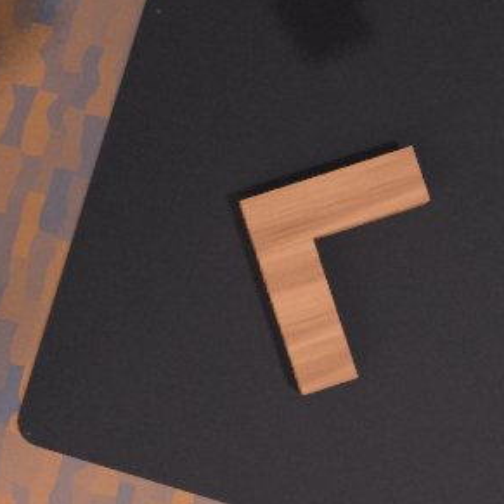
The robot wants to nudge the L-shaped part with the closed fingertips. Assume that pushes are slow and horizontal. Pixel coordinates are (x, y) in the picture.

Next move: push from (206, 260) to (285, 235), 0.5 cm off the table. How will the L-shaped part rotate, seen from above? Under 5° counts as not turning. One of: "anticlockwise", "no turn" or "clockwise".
clockwise
